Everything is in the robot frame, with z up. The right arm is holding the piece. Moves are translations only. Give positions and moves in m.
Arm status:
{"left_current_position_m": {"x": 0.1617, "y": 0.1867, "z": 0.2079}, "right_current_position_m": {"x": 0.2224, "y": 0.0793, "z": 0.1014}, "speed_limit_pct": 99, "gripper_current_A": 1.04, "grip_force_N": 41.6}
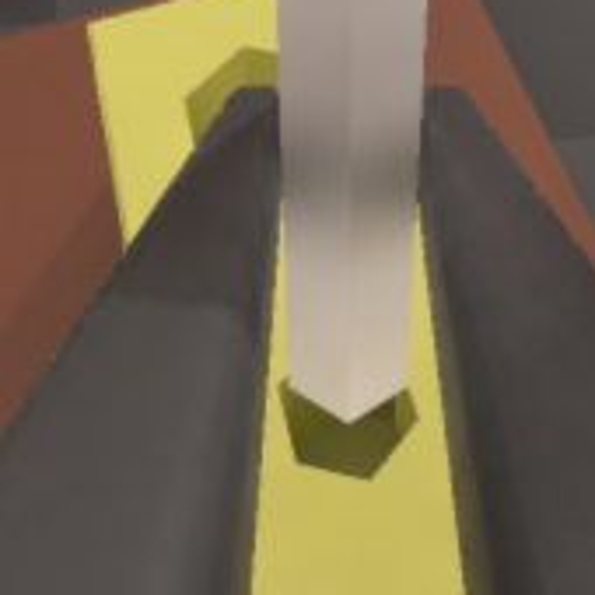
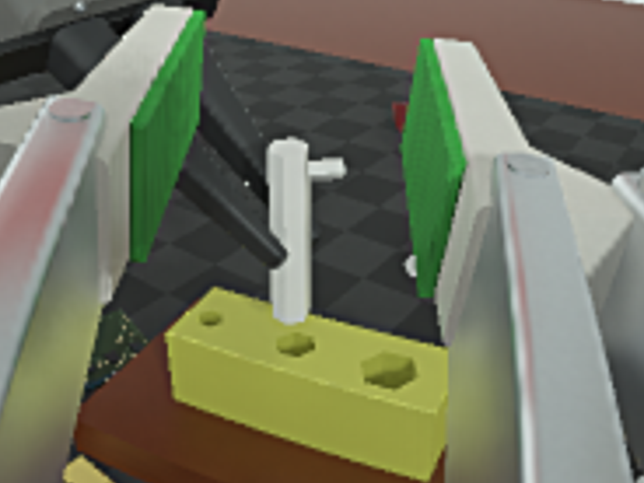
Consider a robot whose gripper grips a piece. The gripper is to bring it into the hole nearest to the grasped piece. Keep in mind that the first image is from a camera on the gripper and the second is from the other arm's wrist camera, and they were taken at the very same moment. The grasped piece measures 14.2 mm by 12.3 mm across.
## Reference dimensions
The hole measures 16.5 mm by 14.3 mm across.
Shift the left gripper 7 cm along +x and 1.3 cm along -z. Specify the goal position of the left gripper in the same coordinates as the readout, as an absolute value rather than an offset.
{"x": 0.2317, "y": 0.1867, "z": 0.1949}
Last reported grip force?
41.6 N
